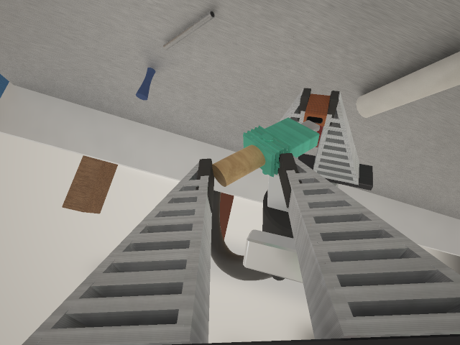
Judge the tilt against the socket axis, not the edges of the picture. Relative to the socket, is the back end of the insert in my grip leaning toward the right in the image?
No
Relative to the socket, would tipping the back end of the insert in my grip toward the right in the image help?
Yes
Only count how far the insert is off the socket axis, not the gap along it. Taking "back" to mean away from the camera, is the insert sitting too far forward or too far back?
too far forward
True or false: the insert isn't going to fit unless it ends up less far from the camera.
False
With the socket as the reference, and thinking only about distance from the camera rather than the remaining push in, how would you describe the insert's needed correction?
Further from the camera
